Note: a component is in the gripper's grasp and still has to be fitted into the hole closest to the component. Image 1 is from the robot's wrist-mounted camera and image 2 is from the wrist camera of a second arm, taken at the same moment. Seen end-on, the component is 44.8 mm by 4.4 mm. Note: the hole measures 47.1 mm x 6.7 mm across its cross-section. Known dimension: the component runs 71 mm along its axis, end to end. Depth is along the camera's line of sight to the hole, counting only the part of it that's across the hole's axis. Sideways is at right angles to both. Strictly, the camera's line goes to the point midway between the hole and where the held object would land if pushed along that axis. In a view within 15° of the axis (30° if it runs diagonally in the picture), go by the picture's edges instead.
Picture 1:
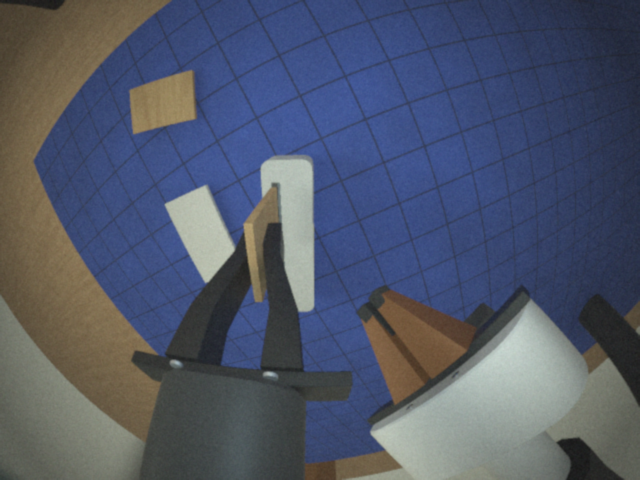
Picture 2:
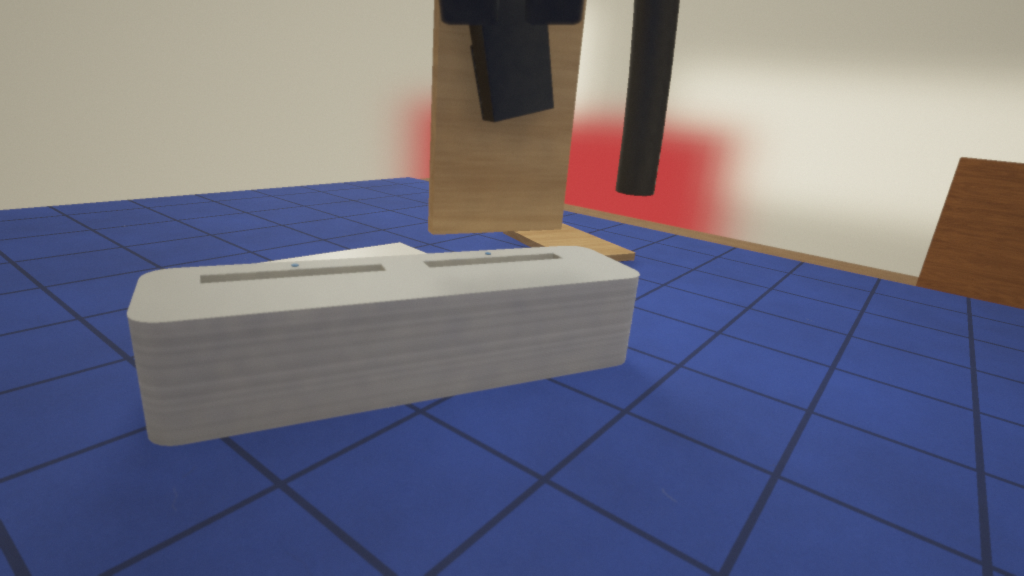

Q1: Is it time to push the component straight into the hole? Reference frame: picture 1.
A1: Yes. It's lined up and straight, so guide it straight in.
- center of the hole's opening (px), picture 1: (277, 212)
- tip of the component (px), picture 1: (275, 217)
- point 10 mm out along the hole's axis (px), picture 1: (275, 216)
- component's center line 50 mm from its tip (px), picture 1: (261, 247)
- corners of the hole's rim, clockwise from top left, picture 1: (271, 182), (280, 182), (283, 240), (275, 240)
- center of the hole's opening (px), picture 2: (496, 259)
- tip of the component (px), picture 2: (497, 230)
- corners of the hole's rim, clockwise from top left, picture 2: (422, 261), (553, 252), (563, 258), (429, 267)
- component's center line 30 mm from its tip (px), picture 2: (504, 132)
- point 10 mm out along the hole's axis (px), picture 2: (498, 229)
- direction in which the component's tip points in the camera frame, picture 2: [-0.08, 0.94, 0.34]
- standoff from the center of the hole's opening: 9.6 mm
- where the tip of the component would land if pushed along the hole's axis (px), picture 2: (495, 259)
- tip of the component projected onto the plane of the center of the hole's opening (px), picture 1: (277, 212)
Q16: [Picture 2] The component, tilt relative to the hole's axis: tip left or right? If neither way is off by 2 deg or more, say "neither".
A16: neither
